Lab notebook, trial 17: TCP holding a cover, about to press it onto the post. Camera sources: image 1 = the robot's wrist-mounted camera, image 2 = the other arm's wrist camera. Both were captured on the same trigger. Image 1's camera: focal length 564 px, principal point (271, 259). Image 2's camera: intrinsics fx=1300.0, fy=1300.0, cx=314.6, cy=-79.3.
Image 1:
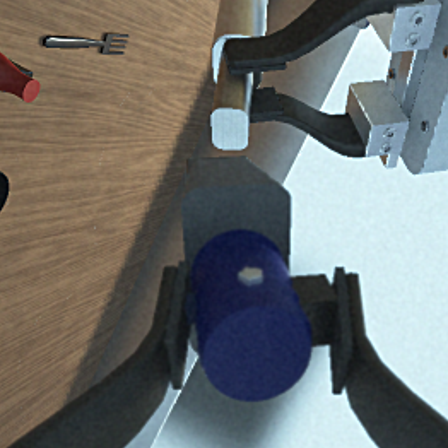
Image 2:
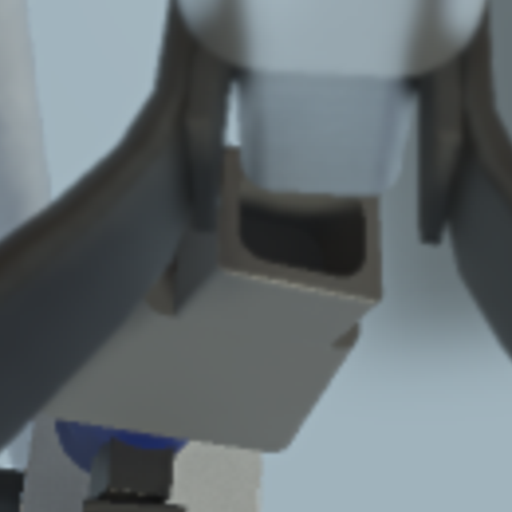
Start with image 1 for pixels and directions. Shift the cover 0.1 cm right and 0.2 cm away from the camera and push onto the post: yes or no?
No. Swing the cover's back end 8° left and 24° away from the camera, pivoting on its leading end. Then make that move, and push it straight on.

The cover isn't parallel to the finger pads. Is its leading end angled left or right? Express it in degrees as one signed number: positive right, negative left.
-10

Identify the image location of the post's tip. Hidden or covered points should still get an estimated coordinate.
(229, 129)

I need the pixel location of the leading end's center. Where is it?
(218, 193)

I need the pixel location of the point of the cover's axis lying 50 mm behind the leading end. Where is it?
(236, 268)

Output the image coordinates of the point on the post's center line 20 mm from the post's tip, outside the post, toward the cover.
(225, 167)

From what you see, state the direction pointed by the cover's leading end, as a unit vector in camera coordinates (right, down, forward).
[-0.17, -0.46, 0.87]

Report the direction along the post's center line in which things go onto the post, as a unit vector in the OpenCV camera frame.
[0.03, -0.78, 0.63]

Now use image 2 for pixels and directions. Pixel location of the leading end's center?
(303, 221)

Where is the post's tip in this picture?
(322, 138)

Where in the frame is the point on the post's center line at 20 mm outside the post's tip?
(319, 195)

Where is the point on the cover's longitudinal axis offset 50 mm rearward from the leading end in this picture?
(179, 353)

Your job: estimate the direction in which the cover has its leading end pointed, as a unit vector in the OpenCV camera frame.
[0.41, -0.59, -0.69]

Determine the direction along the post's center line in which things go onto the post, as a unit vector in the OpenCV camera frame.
[0.01, -0.51, -0.86]

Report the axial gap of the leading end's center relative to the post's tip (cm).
3.5 cm

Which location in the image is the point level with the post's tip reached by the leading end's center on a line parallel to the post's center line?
(305, 128)

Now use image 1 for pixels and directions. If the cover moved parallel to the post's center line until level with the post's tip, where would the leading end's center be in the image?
(226, 125)

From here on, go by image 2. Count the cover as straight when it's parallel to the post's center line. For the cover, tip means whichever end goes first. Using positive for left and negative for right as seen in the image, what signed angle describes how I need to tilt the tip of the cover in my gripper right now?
23°

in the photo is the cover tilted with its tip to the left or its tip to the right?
right

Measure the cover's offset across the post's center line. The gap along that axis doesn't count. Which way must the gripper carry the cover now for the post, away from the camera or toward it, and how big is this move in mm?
Toward the camera, 1 mm.

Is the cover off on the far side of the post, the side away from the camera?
Yes
